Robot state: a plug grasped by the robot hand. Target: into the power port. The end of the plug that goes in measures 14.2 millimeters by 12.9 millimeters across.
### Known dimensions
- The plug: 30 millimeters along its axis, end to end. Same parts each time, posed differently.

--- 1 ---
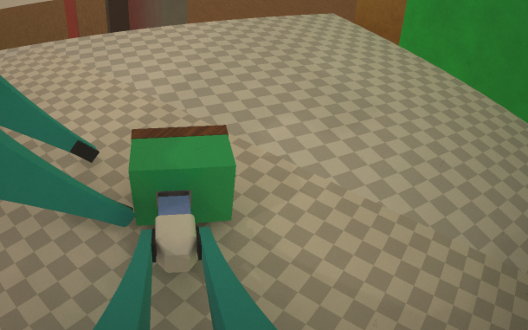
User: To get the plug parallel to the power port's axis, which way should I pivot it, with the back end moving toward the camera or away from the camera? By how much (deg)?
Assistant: 0°

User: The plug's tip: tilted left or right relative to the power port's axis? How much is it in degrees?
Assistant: 0°

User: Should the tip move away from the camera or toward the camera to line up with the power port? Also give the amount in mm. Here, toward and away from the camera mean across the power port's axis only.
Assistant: 0 mm

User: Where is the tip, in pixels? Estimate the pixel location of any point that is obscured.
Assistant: [174, 207]

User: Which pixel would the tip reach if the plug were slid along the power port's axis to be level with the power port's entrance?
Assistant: [174, 204]

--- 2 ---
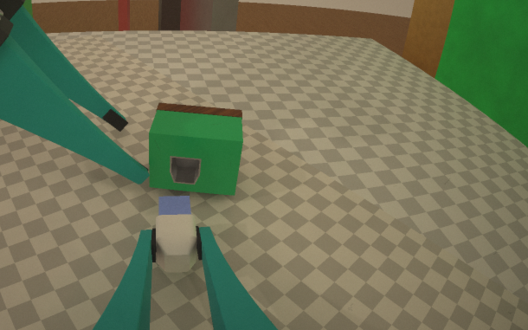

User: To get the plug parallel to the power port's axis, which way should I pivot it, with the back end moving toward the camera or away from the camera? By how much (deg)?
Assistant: toward, 1°

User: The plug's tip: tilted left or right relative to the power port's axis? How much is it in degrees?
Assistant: left, 10°

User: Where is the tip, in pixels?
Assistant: [174, 207]

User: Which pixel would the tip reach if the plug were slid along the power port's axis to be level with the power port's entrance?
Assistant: [181, 170]

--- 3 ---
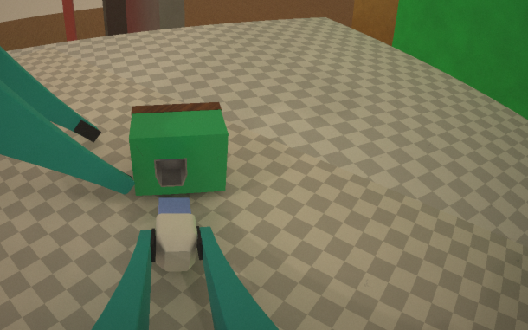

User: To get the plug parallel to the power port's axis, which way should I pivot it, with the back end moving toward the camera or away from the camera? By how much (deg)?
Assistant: away, 3°

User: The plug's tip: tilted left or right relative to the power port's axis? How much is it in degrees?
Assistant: left, 1°

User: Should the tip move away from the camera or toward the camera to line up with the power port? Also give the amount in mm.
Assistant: toward, 6 mm

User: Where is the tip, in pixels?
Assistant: [173, 210]

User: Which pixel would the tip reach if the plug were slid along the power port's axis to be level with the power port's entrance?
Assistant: [171, 183]

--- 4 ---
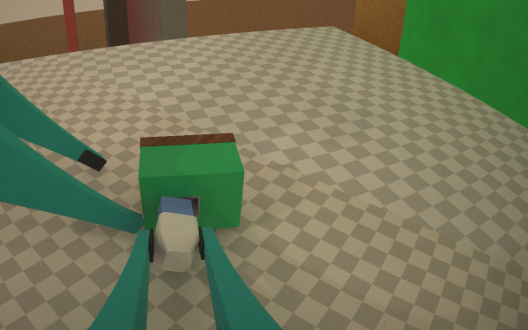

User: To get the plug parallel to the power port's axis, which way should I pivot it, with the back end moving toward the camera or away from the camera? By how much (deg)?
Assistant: away, 3°

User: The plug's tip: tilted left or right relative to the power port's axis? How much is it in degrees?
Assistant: 0°

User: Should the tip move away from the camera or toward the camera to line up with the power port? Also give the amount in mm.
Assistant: away, 2 mm

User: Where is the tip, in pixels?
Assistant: [172, 210]

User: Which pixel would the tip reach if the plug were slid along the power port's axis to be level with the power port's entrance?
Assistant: [172, 208]

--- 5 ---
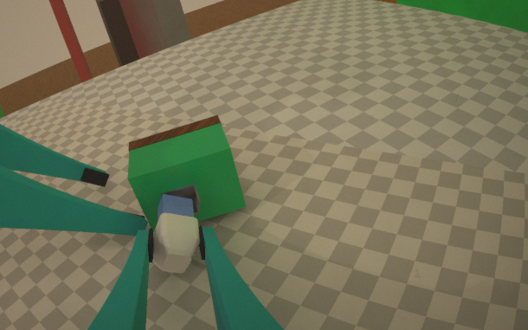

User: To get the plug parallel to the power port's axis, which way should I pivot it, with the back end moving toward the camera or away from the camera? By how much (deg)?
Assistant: toward, 5°

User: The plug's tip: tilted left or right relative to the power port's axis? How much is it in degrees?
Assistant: right, 3°

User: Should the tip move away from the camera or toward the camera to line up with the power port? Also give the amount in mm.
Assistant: toward, 1 mm

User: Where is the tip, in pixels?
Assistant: [173, 207]

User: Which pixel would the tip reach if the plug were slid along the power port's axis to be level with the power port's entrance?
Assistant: [172, 205]

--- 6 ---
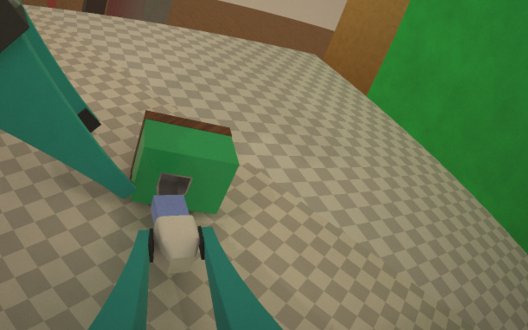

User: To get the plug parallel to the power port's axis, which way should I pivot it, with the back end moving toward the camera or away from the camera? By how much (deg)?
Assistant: toward, 6°

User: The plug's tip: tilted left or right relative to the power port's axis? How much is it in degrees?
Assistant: left, 10°

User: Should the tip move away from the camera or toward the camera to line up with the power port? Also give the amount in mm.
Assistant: away, 3 mm

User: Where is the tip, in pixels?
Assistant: [165, 205]

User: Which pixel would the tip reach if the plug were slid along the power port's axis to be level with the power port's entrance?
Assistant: [165, 182]

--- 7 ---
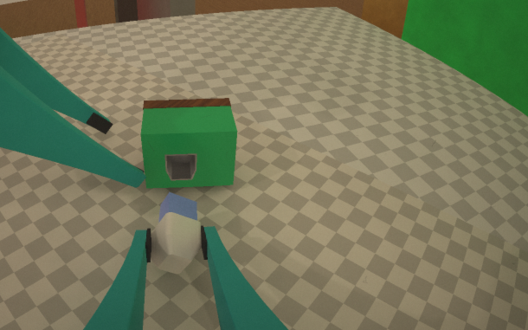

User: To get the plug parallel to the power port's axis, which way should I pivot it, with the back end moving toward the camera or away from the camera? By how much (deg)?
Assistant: toward, 1°

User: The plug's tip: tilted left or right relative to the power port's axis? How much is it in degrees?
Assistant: right, 2°

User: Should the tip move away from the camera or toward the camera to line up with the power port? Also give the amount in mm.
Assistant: toward, 2 mm

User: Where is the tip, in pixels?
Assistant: [175, 206]

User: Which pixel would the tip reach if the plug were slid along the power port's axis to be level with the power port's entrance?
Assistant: [174, 170]

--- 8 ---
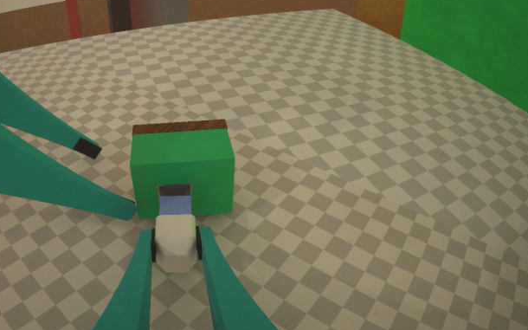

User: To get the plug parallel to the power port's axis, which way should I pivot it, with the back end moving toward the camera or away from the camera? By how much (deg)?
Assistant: 0°

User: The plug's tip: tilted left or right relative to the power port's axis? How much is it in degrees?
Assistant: right, 2°

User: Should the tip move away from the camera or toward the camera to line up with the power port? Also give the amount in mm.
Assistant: 0 mm

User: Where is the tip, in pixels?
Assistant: [175, 207]

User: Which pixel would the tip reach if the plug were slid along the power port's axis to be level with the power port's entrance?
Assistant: [175, 197]
